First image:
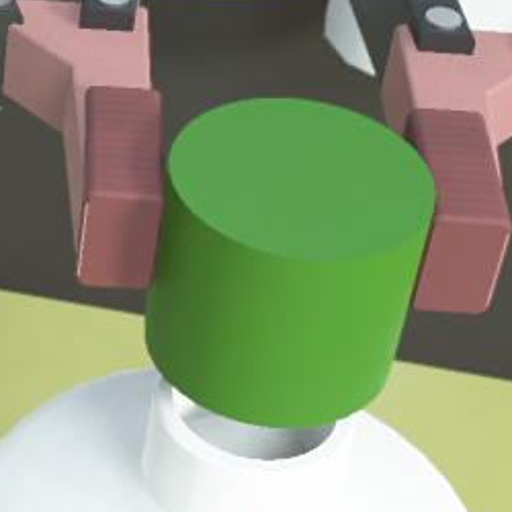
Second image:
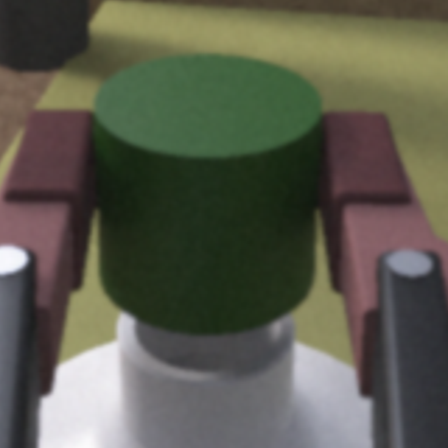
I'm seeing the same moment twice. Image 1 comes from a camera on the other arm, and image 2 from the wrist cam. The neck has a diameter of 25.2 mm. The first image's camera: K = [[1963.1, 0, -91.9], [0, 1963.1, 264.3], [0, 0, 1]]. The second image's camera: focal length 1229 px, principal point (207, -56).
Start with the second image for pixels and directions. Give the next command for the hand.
It's lined up and straight, so slide it straight on.

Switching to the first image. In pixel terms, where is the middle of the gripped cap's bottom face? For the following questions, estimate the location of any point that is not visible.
(266, 342)

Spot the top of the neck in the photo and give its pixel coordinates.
(255, 400)

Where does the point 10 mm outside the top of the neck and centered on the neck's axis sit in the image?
(267, 341)

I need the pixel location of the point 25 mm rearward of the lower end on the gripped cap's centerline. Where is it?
(300, 181)

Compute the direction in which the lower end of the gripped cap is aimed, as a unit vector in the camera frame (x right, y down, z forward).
[-0.03, 0.76, 0.65]

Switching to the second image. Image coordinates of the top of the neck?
(206, 324)

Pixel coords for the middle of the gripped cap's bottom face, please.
(206, 269)

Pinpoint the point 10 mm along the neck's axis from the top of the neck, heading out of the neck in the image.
(206, 263)

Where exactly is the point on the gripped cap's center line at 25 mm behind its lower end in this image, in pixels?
(207, 106)

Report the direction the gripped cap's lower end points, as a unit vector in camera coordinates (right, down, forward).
[-0.01, 0.94, 0.33]

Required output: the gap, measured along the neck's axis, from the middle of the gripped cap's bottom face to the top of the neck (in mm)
9.4 mm

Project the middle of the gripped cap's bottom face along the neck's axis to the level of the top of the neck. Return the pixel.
(206, 326)

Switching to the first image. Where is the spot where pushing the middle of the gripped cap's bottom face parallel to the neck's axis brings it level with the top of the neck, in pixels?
(254, 397)
